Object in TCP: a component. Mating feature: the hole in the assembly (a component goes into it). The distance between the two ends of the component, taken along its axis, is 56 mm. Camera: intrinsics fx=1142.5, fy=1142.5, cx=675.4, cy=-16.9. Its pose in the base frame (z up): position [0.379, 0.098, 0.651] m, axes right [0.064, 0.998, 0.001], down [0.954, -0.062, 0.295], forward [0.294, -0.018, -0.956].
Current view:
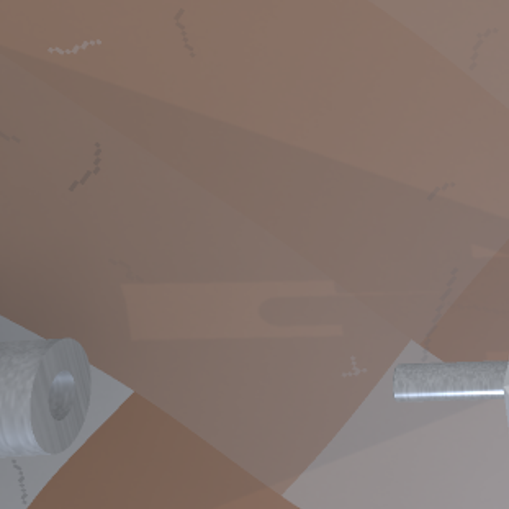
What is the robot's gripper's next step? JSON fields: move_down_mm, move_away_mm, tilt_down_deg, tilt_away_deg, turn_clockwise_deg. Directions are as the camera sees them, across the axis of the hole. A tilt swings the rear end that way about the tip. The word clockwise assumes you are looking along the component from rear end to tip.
{"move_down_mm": -0.7, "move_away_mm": 2.5, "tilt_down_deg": -1, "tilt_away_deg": -1, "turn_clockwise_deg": 0}
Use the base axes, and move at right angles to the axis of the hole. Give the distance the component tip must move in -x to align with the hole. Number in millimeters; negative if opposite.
-0.9
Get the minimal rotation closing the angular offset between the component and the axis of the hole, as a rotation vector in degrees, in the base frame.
[0, 0, 2]
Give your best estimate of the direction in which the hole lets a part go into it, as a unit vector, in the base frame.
[0.00, -1.00, 0.00]
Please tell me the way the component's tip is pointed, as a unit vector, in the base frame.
[-0.03, -1.00, 0.00]
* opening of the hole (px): (62, 395)
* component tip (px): (396, 382)
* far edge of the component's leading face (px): (400, 382)
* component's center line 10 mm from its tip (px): (476, 380)
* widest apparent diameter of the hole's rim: 50 px
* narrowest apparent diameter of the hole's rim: 25 px
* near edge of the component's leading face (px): (392, 383)
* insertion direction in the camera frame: [-1.00, 0.06, 0.02]
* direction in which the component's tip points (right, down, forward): [-1.00, 0.03, 0.01]
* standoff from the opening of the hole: 44.0 mm
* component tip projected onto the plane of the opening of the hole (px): (50, 402)
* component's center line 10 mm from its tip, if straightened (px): (475, 378)
